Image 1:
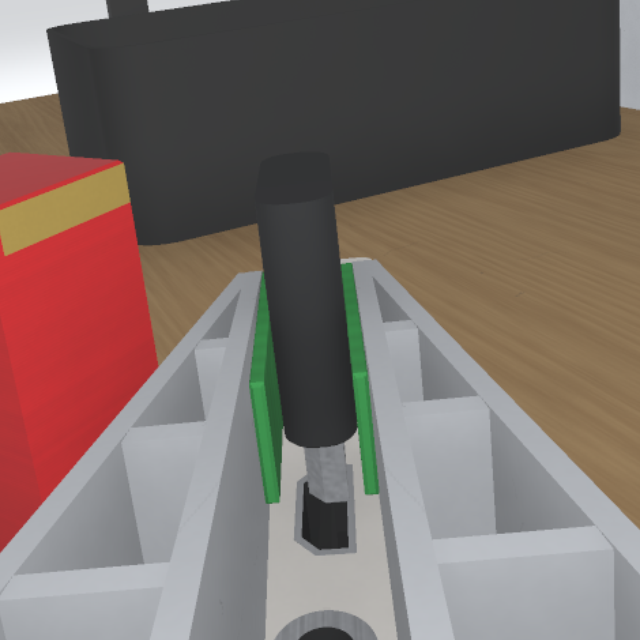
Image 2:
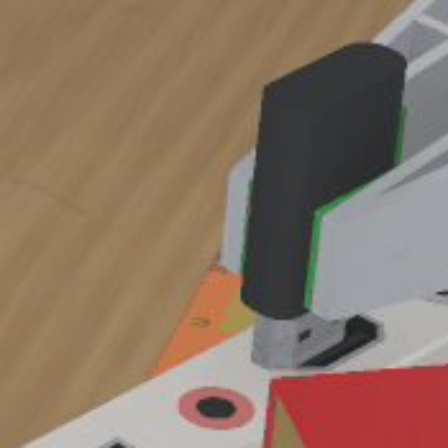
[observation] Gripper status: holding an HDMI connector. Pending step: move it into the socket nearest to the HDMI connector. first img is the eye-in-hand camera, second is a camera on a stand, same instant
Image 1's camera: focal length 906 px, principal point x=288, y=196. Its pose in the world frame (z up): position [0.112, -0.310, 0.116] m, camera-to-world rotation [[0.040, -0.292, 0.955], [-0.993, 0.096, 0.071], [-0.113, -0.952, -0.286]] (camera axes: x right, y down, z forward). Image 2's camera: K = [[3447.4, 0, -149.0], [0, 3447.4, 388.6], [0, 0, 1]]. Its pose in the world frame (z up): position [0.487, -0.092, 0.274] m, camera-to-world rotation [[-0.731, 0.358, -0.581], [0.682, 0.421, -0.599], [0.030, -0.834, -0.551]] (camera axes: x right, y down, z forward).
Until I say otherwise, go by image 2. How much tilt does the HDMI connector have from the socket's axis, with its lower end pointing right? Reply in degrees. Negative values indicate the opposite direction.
0
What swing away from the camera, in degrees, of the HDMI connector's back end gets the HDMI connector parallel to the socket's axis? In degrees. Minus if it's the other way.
0
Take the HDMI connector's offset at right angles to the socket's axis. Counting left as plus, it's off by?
3.7 mm
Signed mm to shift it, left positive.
-3.7 mm
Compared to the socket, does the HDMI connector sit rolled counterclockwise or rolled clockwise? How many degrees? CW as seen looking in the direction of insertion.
counterclockwise, 1°
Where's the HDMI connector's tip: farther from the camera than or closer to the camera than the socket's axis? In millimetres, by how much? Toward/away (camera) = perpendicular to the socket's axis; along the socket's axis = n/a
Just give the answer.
closer, 4.1 mm
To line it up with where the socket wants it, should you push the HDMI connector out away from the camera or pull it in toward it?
Push out
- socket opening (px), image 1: x=324, y=507
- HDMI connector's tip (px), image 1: x=327, y=468
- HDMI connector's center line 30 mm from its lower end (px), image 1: x=300, y=234
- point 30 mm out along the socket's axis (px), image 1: x=296, y=265
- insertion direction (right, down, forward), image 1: [0.11, 0.95, 0.29]
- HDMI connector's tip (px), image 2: x=302, y=348
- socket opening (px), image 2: x=334, y=344
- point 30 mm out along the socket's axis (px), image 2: x=362, y=126
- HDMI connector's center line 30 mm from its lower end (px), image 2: x=329, y=129
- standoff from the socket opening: 1.4 mm
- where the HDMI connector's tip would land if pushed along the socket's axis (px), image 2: x=301, y=358
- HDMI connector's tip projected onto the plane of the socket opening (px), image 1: x=329, y=478
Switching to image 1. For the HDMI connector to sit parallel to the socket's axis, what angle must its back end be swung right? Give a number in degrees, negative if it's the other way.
0
